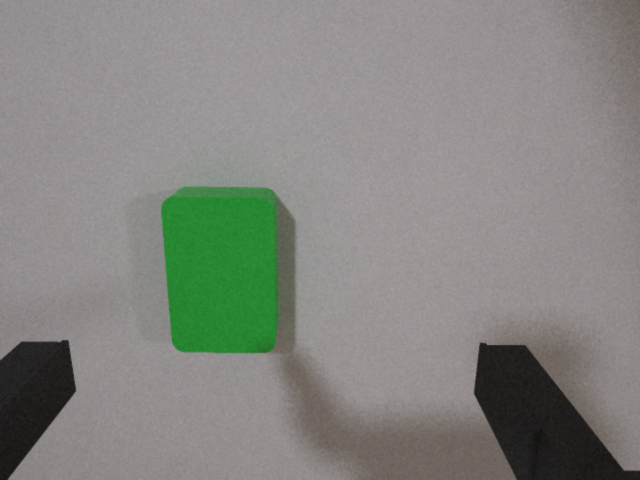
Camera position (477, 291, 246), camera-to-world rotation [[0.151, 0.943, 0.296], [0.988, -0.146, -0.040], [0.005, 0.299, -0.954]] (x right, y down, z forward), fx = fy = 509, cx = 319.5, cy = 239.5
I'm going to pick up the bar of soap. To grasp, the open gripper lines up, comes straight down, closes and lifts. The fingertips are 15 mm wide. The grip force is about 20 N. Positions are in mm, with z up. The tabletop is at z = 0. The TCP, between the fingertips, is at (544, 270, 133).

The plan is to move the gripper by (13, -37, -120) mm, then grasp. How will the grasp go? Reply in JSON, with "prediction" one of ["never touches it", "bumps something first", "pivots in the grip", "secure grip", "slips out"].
{"prediction": "secure grip"}

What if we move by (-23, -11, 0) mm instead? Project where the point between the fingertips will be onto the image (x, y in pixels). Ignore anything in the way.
(212, 290)

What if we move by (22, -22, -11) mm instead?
(217, 423)

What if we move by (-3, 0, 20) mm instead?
(265, 407)

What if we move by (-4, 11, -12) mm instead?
(316, 323)

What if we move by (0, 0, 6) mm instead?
(273, 381)

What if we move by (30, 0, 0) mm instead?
(295, 463)

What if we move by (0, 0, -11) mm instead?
(278, 345)

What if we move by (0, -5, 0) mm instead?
(257, 369)
